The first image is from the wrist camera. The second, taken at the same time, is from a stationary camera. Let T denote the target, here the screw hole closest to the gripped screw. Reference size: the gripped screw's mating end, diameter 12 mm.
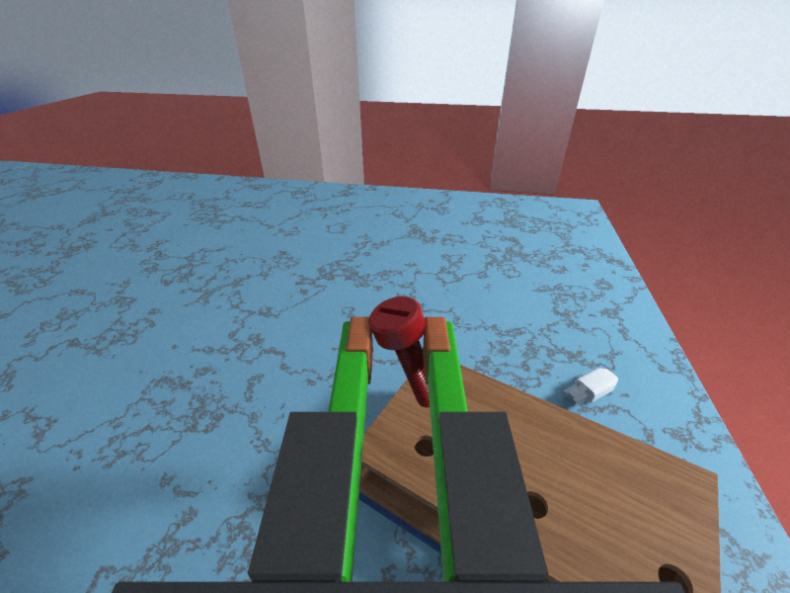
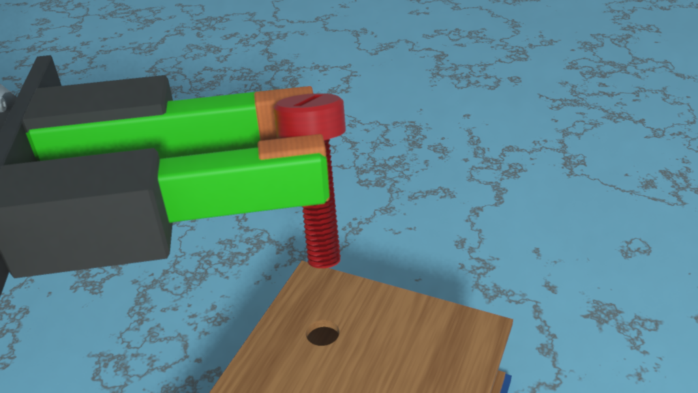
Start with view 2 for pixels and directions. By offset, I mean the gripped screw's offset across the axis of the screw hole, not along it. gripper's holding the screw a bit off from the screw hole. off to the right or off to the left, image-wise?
to the right
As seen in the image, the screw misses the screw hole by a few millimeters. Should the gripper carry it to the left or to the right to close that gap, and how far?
To the left, 3.1 mm
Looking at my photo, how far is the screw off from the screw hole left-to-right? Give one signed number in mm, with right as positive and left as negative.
+3.1 mm
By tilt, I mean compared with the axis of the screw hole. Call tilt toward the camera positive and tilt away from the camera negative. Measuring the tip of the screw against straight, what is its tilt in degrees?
+17°
